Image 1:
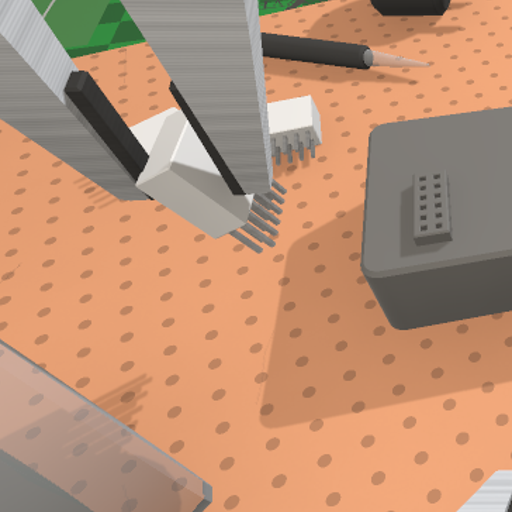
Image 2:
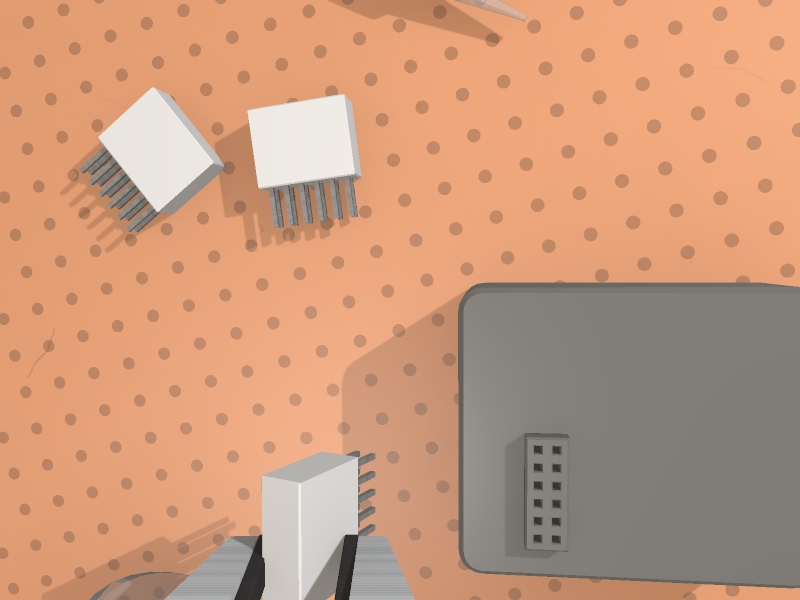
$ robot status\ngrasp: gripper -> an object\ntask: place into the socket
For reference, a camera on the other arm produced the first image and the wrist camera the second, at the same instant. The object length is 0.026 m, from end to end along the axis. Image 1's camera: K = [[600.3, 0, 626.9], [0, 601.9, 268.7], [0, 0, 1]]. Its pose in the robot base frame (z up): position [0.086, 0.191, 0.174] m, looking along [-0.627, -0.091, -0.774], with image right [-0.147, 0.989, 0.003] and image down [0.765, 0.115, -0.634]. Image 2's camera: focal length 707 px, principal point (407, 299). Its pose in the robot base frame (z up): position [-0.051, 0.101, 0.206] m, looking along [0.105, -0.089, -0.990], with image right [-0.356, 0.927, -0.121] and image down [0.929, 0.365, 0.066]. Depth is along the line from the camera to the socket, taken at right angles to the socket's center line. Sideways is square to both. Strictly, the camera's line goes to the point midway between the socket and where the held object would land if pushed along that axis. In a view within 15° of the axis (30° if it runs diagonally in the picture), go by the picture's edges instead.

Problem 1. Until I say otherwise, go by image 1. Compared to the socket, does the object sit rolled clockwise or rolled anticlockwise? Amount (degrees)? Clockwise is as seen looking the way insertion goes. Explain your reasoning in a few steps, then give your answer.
Across its leading end, its midline runs from (265, 224) to (281, 216)
Matched to the socket, that would run from (265, 224) to (281, 216)
So it's rolled about 0°
Final answer: 0 degrees
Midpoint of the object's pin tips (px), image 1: (273, 220)
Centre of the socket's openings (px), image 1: (430, 201)
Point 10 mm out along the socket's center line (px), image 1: (419, 169)
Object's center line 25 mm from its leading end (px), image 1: (172, 145)
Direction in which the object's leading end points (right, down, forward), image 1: [0.35, 0.54, 0.76]
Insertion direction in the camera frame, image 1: [0.00, 0.63, 0.77]
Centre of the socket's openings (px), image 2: (547, 495)
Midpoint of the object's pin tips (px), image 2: (365, 498)
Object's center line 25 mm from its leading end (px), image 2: (285, 543)
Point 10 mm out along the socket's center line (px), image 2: (551, 514)
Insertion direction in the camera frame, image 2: [0.12, -0.07, 0.99]
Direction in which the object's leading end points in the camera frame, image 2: [0.47, -0.04, 0.88]
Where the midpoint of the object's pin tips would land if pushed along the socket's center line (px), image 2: (367, 494)
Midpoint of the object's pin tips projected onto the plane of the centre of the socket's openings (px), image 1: (277, 227)
